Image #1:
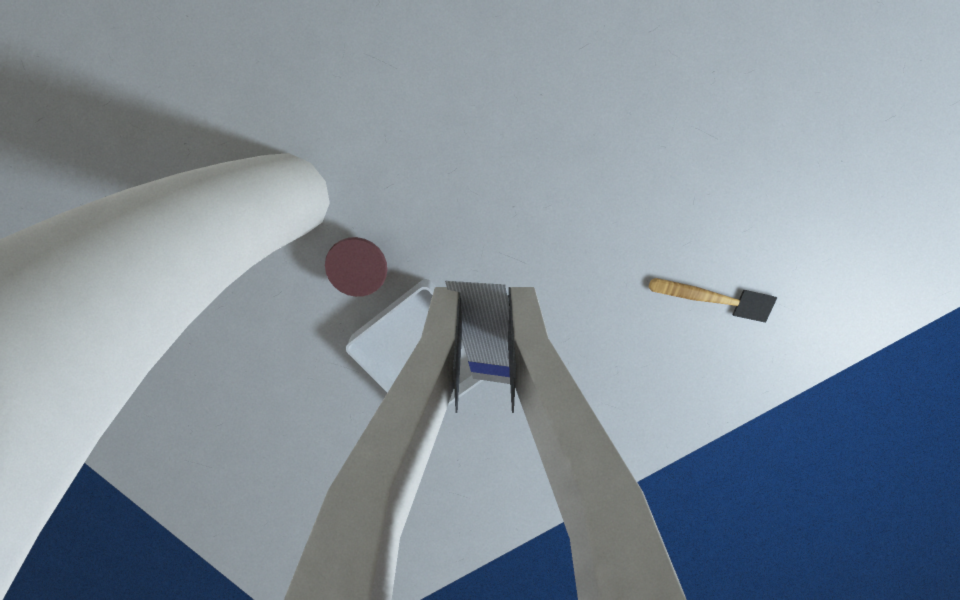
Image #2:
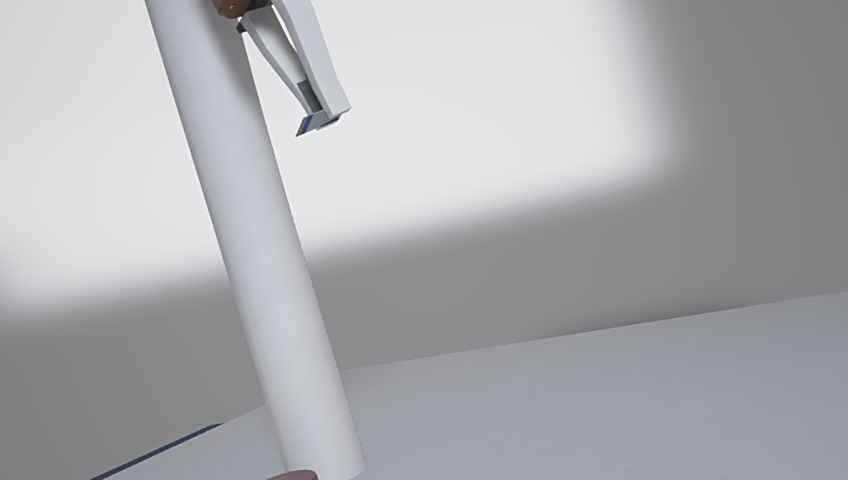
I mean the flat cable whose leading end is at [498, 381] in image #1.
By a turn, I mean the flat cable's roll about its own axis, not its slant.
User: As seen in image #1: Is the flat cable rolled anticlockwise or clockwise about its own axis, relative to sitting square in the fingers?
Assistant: Clockwise
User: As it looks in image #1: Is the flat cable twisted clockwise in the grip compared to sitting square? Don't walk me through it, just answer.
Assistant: Yes
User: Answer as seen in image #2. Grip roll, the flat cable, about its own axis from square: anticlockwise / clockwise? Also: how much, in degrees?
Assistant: 19° anticlockwise
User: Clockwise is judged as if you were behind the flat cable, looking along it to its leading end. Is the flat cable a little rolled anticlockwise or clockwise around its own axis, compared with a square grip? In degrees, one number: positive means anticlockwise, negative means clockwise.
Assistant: -19
